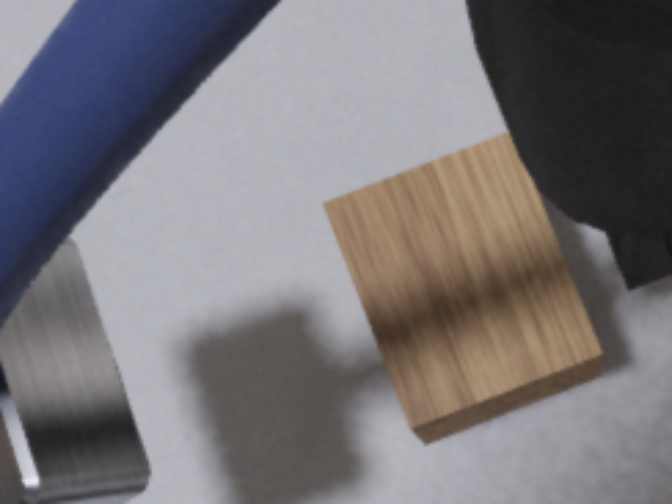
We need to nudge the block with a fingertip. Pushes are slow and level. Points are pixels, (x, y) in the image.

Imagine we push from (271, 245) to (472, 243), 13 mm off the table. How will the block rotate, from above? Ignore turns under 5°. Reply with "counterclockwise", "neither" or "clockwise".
clockwise
